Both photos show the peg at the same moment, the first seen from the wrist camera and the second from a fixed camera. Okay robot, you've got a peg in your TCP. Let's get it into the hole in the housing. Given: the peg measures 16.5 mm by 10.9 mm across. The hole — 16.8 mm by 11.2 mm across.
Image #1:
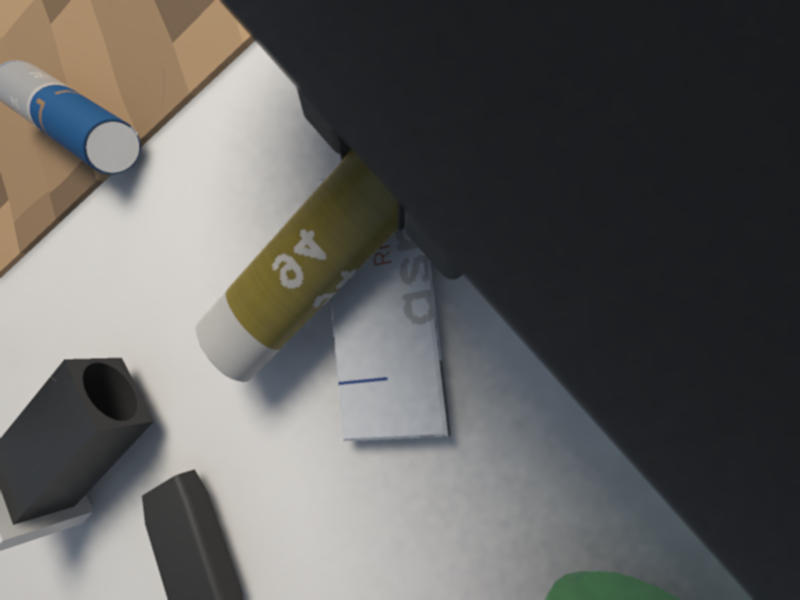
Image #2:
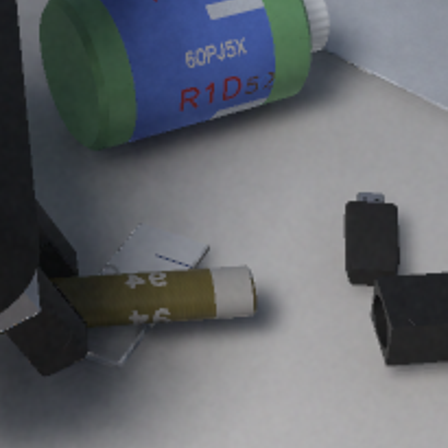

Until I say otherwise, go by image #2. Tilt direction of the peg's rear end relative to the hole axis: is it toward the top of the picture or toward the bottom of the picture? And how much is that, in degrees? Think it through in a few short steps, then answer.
Leading end at (252, 290)
30 mm back along its center line: (138, 298)
If it were straight, that would be at (138, 298)
The difference has a component of 0.0 px toward the bottom of the picture
At about 3.85 px/mm, that's 0.0 / 3.85 = 0.0 mm
Its rear end leans asin(0.0 / 30) = 0° that way
Final answer: 0°

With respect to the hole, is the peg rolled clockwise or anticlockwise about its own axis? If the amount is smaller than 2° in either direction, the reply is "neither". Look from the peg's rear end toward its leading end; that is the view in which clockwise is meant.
anticlockwise

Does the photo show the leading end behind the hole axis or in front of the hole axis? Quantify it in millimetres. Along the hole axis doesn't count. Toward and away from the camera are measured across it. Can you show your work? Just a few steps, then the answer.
Image #2: leading end at (252, 290), hole at (380, 321)
Image #1: leading end at (221, 352), hole at (110, 390)
Let g be the gap along the axis, d the offset away from image #2's camera, and s the offset downward in image #2
s ≈ -10.6 mm
In image #2 it looks 33.2 mm out along the axis: 0.97 g + 0.23 d = 33.2
In image #1 it looks 11.3 mm across the axis (right is positive): 1.0 d - 0.08 s = 11.3
Solving: g = 31.7 mm, d = 10.5 mm
Final answer: 10.5 mm behind

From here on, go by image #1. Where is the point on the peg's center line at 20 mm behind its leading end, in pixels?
(284, 285)

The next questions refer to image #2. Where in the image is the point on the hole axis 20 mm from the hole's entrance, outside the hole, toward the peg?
(305, 327)

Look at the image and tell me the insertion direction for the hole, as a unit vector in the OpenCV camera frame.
[0.98, -0.08, 0.20]

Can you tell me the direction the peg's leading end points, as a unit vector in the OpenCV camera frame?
[0.98, -0.08, 0.20]

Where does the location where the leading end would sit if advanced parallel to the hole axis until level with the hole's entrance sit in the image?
(369, 282)

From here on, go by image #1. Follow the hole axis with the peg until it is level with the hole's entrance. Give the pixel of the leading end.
(134, 445)
